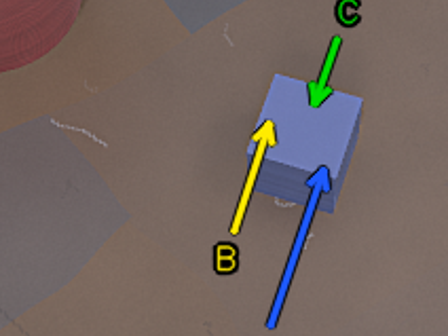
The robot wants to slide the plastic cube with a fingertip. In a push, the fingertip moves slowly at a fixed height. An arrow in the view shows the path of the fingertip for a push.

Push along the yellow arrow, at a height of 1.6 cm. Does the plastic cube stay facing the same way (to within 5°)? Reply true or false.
false
